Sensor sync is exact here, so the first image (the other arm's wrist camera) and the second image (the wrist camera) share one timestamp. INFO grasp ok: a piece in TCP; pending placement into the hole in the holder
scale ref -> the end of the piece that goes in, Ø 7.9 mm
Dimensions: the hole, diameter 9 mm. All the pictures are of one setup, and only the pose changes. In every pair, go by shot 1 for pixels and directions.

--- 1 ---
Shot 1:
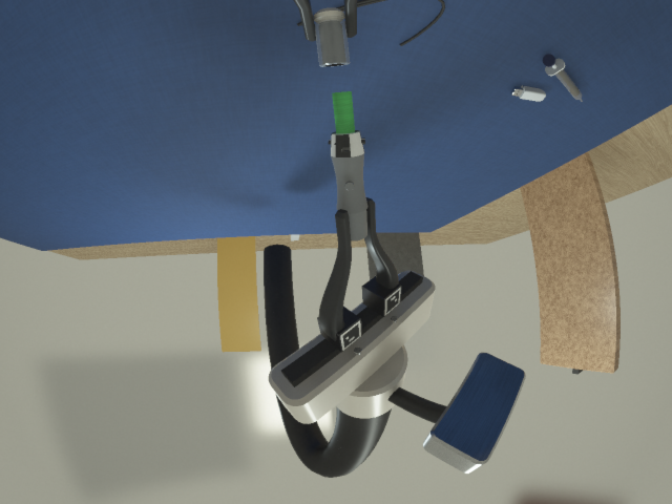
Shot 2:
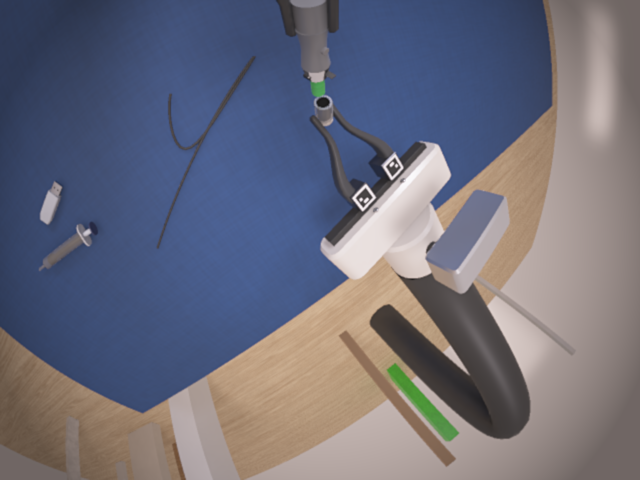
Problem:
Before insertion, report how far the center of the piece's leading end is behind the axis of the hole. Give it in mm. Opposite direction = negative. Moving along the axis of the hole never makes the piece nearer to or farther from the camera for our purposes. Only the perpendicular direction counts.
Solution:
+2
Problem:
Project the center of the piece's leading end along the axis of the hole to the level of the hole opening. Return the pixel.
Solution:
(338, 65)
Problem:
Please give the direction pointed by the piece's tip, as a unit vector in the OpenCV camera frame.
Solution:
[-0.10, -0.81, -0.58]

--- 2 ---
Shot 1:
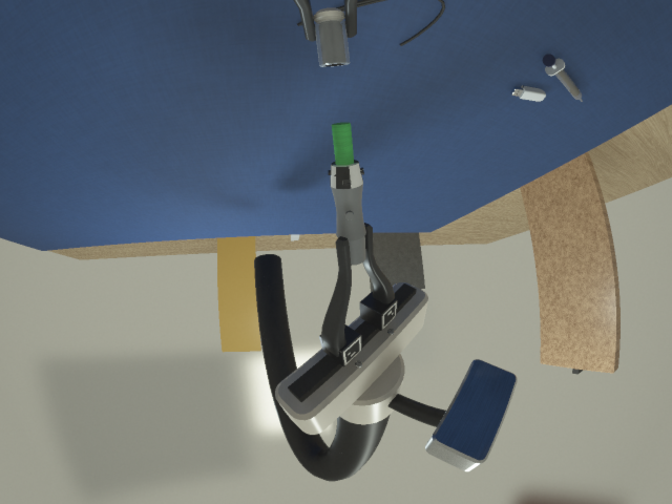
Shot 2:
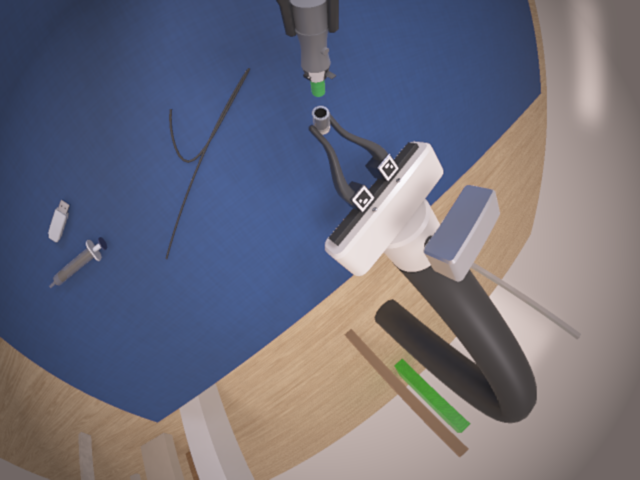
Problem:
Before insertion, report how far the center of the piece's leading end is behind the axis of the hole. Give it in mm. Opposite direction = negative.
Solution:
0
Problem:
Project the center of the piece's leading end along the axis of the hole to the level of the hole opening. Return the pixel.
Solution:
(334, 65)
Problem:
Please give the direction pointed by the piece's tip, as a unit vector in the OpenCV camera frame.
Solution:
[-0.10, -0.81, -0.58]
